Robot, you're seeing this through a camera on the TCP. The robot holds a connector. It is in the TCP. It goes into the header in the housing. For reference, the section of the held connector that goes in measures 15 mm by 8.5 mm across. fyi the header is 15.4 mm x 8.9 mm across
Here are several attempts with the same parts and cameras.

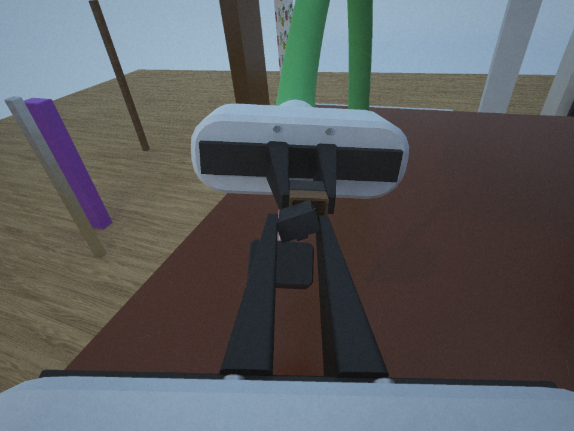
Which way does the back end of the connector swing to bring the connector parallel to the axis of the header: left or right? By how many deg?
0 deg

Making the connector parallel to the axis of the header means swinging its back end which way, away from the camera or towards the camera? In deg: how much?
10 deg away

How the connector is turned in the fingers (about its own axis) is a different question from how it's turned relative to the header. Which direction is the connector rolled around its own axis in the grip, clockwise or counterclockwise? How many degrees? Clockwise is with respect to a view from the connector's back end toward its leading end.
22 deg counterclockwise

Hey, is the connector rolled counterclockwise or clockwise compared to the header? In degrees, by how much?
22 deg counterclockwise
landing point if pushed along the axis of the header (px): (297, 209)
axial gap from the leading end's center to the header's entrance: 3.5 mm

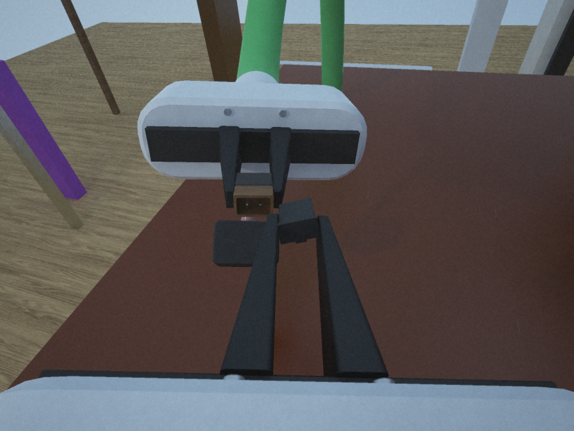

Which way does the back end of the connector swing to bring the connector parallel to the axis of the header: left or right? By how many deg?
3 deg right

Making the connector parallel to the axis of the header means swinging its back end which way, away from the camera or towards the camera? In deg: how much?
6 deg away

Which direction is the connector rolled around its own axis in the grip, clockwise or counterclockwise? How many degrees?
16 deg counterclockwise

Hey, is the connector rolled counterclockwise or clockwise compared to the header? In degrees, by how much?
15 deg counterclockwise
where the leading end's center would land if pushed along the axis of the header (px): (296, 206)
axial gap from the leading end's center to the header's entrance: 2.5 mm

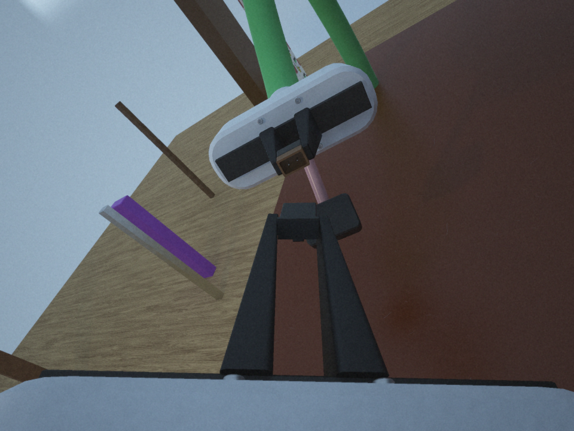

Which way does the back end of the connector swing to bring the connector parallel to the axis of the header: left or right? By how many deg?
4 deg right

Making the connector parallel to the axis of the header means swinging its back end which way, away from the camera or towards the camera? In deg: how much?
6 deg away

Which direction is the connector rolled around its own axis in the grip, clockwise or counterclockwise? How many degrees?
5 deg counterclockwise

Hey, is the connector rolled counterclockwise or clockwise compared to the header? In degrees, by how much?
25 deg clockwise
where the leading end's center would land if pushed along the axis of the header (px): (295, 167)
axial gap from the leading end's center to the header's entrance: 61.2 mm

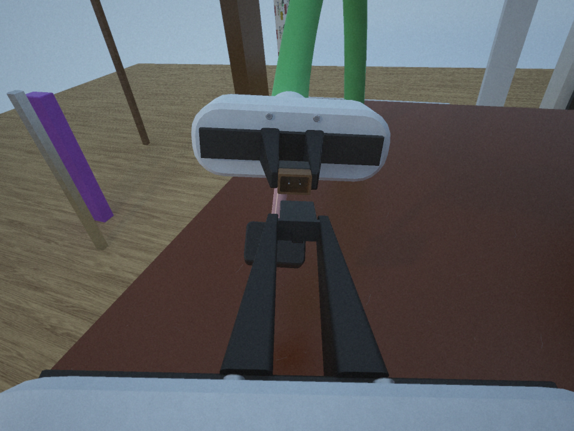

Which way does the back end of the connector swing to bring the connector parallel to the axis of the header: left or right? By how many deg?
0 deg

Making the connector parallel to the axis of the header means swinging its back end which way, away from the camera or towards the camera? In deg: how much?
0 deg

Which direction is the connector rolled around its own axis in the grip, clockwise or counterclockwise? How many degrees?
0 deg

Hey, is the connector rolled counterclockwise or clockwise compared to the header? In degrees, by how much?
0 deg
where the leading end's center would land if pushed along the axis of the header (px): (294, 184)
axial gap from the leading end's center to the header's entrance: 29.6 mm

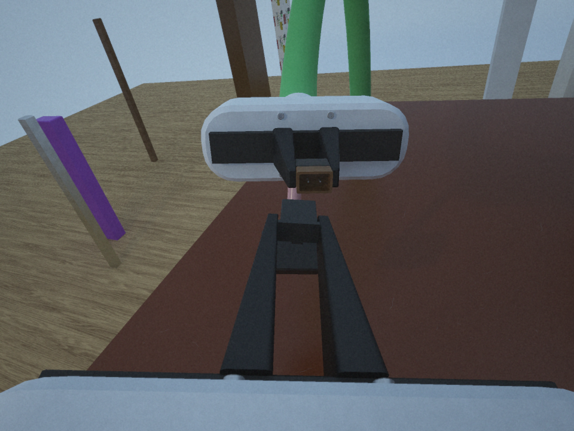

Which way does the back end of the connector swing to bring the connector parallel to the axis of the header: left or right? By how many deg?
3 deg right

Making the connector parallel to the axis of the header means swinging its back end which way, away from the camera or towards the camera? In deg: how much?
5 deg towards

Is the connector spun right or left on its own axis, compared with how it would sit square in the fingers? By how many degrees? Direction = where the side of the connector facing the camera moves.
0 deg

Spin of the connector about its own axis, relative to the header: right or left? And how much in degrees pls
4 deg right
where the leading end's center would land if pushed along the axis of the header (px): (296, 191)
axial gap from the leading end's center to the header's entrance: 19.3 mm
